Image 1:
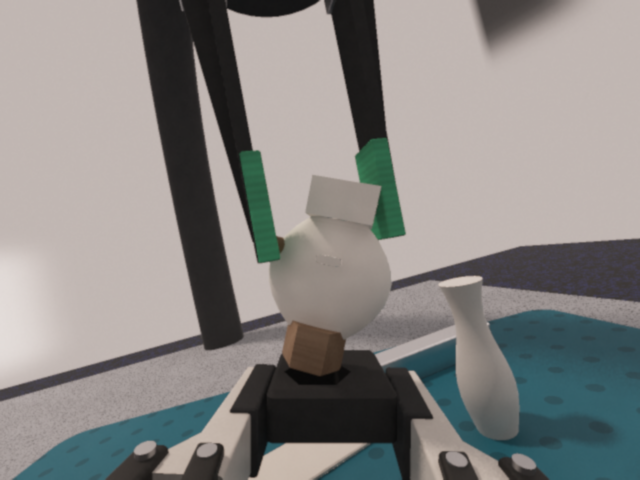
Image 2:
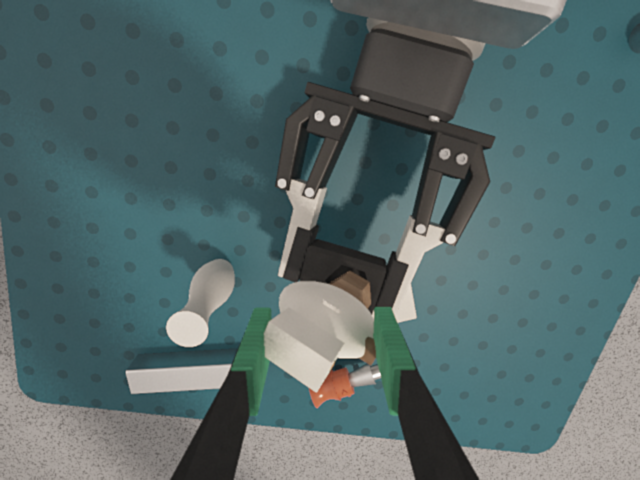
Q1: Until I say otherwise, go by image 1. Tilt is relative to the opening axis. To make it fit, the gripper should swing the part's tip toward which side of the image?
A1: Right
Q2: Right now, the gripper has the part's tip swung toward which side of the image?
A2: Left
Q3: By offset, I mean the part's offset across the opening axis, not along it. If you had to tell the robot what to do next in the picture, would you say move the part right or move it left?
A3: I'd say move it right.
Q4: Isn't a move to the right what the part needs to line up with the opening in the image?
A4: Yes
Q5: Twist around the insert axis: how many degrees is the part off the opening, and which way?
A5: 10°, clockwise
